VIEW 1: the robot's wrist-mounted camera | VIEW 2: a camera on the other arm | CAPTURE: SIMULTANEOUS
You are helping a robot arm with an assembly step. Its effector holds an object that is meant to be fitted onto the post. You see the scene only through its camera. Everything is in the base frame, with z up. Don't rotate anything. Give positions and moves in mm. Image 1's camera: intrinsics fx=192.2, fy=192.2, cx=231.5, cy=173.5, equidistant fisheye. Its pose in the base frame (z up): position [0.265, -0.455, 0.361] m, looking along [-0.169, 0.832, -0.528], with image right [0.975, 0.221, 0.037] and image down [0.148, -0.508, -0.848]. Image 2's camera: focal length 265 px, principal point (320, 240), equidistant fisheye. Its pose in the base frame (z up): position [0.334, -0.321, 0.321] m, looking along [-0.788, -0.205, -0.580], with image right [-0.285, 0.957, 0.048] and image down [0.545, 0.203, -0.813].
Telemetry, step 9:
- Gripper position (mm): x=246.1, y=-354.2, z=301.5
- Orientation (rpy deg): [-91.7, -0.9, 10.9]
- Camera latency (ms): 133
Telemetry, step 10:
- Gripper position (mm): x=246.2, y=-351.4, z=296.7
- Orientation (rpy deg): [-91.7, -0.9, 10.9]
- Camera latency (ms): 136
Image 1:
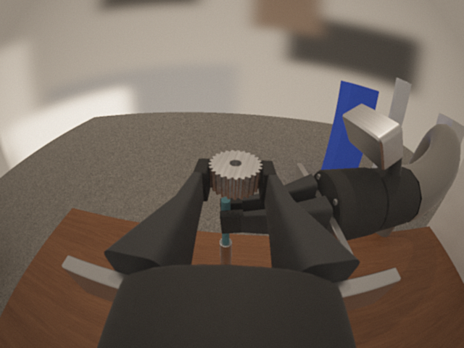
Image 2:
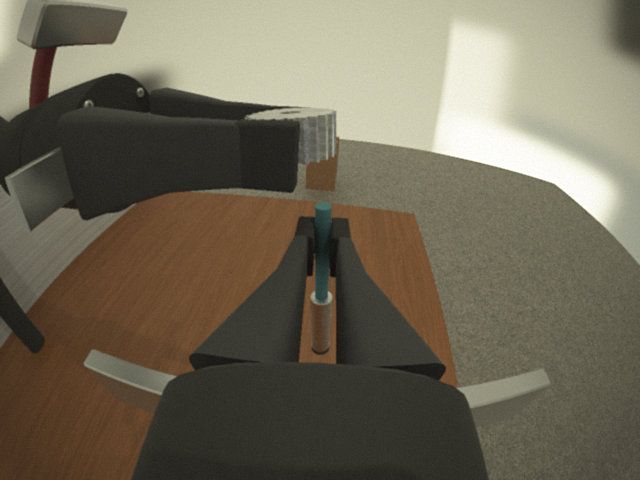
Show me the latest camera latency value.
136 ms
